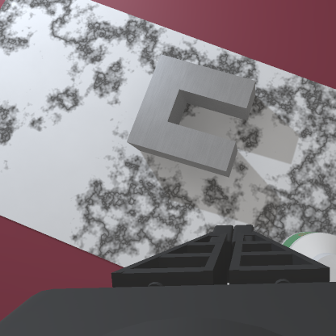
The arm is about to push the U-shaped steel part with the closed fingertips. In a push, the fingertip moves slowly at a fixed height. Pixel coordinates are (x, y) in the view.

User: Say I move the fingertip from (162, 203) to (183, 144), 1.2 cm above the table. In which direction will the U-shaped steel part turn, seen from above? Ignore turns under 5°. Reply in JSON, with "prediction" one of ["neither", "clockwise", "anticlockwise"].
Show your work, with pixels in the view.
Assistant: In the view, it goes mostly up.
The center of mass is at (190, 115).
The push's line passes through the center of mass.
Pushing up, through the center of mass, slides it with almost no turn.
Answer: {"prediction": "neither"}
